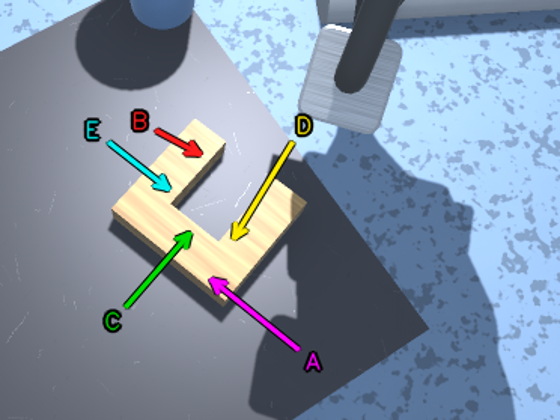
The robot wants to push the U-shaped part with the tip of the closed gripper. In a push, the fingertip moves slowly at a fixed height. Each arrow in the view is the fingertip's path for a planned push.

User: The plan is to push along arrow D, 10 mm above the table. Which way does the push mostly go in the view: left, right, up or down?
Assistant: down

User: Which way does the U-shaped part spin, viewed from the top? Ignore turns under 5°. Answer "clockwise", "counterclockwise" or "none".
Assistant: clockwise
